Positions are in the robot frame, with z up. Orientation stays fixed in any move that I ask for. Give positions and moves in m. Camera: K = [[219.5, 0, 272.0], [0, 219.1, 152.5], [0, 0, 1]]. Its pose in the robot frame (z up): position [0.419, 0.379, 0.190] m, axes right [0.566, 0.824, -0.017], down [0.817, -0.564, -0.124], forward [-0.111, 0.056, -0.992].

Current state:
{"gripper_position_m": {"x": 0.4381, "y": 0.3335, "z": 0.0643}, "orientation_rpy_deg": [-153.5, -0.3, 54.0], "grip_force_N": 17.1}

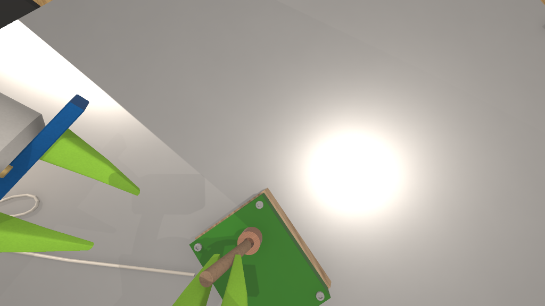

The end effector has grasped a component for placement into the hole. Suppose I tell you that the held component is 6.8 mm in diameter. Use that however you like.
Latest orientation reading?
[-153.5, -0.3, 54.0]

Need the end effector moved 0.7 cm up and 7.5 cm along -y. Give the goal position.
{"x": 0.4381, "y": 0.2585, "z": 0.0713}

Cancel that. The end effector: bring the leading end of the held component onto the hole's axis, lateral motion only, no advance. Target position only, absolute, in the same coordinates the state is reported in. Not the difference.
{"x": 0.4388, "y": 0.3330, "z": 0.0643}
